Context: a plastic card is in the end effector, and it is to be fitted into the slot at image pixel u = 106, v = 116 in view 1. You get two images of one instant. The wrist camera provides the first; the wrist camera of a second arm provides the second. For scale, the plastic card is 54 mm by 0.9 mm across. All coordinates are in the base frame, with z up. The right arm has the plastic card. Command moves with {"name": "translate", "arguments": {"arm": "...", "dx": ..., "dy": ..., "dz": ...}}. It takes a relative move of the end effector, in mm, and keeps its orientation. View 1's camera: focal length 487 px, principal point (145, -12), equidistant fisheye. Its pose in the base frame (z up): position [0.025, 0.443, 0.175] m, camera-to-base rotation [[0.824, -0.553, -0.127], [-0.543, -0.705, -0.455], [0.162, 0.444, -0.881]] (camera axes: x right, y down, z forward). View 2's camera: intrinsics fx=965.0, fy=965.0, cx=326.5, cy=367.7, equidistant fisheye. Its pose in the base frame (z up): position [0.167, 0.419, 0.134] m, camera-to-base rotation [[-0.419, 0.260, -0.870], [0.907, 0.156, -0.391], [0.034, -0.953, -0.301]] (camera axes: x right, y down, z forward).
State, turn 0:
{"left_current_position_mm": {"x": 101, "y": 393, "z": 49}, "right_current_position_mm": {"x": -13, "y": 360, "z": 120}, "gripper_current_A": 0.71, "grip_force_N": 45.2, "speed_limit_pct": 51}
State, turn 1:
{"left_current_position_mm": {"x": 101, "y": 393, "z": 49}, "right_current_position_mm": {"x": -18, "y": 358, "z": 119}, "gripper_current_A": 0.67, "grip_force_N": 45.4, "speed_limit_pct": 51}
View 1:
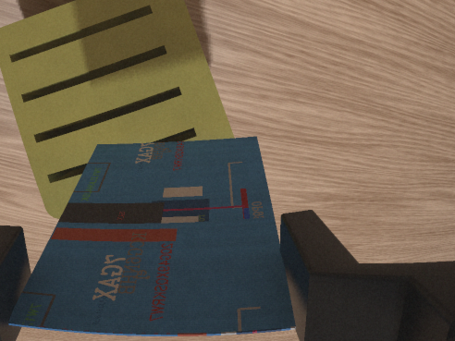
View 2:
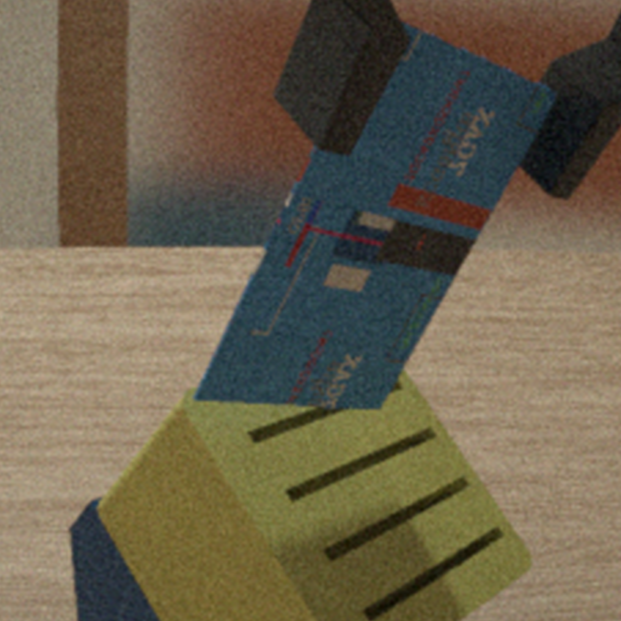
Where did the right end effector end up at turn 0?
{"x": -13, "y": 360, "z": 120}
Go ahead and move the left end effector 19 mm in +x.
{"name": "translate", "arguments": {"arm": "left", "dx": 19, "dy": 0, "dz": 0}}
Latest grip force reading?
45.4 N
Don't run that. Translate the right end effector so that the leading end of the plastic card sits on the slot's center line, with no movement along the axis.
{"name": "translate", "arguments": {"arm": "right", "dx": -17, "dy": 17, "dz": -11}}
